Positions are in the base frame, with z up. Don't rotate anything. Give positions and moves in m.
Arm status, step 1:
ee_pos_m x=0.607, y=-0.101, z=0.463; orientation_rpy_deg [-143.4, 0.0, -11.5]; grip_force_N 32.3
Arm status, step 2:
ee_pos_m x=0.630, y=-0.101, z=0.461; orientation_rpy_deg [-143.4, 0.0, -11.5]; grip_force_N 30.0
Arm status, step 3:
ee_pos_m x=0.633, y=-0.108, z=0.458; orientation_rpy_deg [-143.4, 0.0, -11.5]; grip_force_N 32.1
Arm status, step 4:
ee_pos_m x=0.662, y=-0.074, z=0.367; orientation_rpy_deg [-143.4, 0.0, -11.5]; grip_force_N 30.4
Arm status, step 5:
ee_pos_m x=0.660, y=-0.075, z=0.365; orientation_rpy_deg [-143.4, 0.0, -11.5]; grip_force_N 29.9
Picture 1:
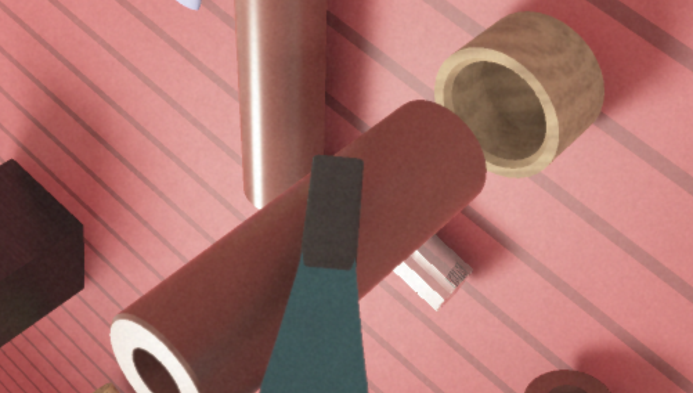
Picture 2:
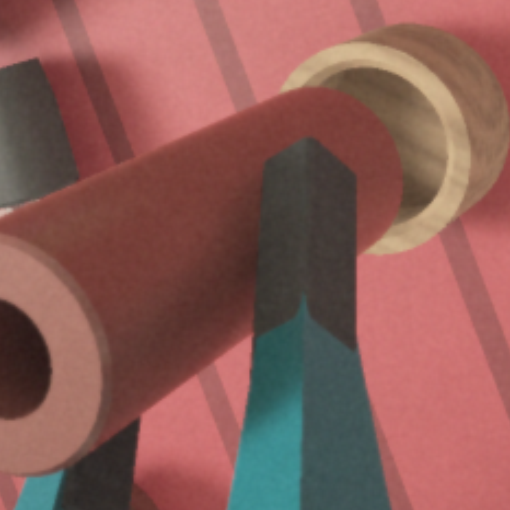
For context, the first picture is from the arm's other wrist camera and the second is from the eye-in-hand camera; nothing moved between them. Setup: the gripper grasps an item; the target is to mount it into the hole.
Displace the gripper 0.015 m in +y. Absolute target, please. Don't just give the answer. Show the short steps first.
Now at x=0.660, y=-0.075, z=0.365
Move by x=0.000, y=0.015, z=0.000
x: 0.660 + 0.000 = 0.660
y: -0.075 + 0.015 = -0.060
z: 0.365 + 0.000 = 0.365
So: x=0.660, y=-0.060, z=0.365
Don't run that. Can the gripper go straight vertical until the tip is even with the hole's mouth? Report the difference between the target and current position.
x=0.000, y=0.000, z=-0.017
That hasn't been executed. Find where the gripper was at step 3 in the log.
x=0.633, y=-0.108, z=0.458
